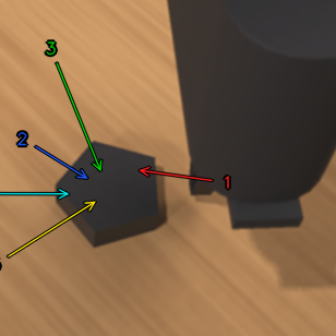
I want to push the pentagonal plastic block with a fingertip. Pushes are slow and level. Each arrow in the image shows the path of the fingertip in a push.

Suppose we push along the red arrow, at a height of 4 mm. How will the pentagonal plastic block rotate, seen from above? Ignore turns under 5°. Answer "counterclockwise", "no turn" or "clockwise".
counterclockwise
